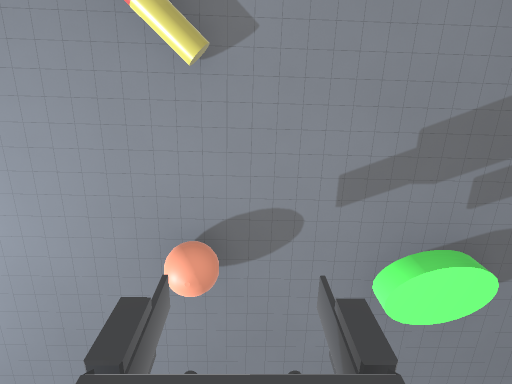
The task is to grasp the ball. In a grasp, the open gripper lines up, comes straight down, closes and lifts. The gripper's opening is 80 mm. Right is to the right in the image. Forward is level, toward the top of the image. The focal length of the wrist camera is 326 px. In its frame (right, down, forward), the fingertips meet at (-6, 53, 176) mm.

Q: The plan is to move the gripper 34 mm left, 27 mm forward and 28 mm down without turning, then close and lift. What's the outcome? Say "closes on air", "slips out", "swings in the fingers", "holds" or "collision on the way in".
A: closes on air
